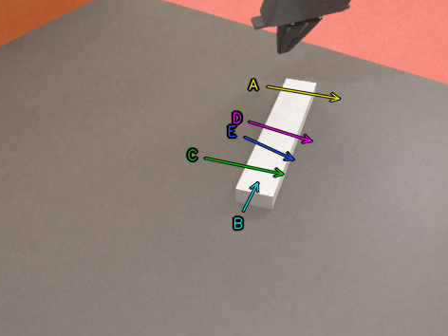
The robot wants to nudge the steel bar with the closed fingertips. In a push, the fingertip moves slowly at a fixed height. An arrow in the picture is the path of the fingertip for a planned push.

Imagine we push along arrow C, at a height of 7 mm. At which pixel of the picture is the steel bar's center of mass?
[280, 135]

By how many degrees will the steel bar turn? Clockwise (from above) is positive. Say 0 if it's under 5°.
-23
